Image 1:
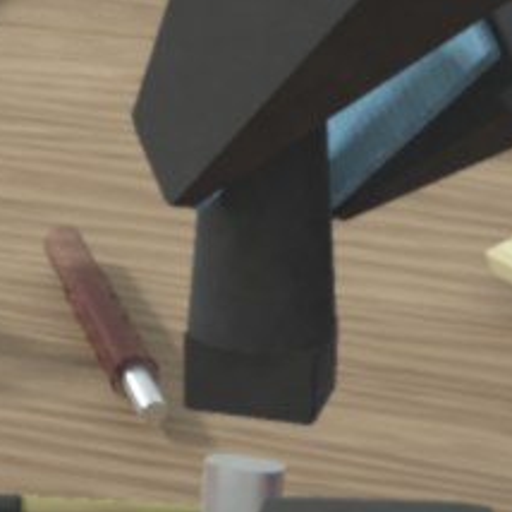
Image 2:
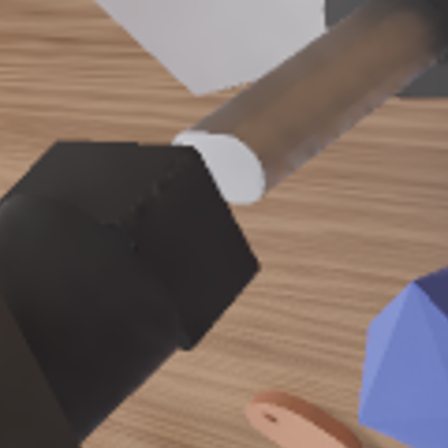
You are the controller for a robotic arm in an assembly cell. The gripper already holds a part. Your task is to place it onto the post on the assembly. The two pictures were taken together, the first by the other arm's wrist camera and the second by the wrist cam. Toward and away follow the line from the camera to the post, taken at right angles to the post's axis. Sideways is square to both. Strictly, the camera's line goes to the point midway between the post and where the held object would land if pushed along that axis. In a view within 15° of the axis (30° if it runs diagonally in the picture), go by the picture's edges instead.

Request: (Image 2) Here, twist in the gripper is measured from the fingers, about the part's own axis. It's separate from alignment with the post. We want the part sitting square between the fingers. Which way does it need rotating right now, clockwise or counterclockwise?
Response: It needs rotating clockwise, by 33°.
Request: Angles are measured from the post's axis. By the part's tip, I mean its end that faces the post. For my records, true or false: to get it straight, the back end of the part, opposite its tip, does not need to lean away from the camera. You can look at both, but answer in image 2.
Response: True
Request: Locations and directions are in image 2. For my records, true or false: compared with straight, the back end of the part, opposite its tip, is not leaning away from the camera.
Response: False
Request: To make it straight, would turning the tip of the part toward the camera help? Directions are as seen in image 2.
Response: No
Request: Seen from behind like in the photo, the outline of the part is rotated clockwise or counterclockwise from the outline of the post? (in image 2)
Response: counterclockwise
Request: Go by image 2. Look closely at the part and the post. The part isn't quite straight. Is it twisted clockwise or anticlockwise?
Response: anticlockwise
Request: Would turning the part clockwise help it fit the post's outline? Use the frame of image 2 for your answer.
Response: Yes.
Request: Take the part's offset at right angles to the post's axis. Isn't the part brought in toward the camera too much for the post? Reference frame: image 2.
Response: Yes
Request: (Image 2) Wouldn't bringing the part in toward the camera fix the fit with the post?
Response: No
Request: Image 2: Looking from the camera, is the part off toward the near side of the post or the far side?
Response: Near side
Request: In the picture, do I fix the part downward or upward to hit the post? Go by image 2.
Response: Fix it downward in the picture.
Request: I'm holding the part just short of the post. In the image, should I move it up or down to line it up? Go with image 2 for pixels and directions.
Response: down
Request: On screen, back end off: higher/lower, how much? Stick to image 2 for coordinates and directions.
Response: Lower, 10°
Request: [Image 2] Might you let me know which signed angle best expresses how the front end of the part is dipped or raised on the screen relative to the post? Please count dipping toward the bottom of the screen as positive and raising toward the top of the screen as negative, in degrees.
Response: -10°
